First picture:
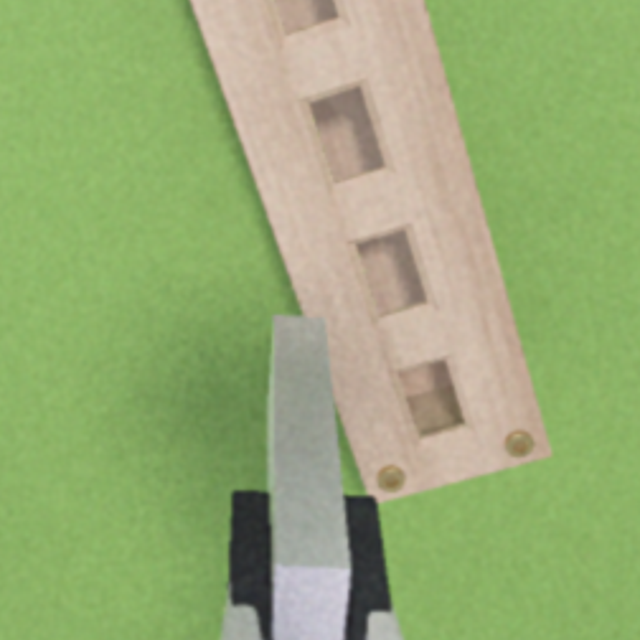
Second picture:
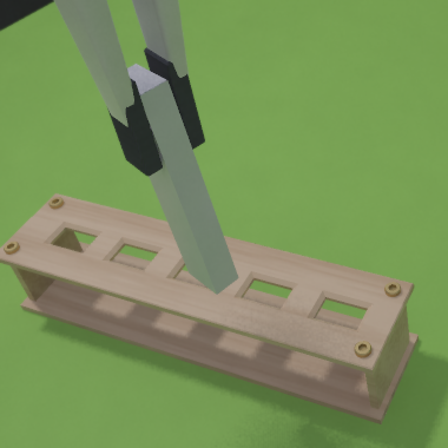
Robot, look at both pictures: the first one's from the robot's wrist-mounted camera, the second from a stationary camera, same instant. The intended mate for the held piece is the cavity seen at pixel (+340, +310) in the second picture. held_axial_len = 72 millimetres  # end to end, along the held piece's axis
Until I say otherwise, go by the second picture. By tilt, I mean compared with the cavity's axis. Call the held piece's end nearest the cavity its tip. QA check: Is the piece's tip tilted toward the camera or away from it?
The tip is tilted 2.7° toward the camera.
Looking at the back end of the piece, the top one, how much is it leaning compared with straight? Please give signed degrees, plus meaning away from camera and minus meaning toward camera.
+2.7°
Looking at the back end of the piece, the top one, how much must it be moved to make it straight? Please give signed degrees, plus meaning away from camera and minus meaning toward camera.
-2.7°
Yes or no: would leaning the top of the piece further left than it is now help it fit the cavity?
no
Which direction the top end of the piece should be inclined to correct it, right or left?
It should be inclined to the right.
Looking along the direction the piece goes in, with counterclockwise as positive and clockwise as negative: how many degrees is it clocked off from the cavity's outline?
-21.6°
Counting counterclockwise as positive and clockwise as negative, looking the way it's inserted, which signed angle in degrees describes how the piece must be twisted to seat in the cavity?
21.6°
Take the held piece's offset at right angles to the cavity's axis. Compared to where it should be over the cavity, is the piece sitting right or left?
left
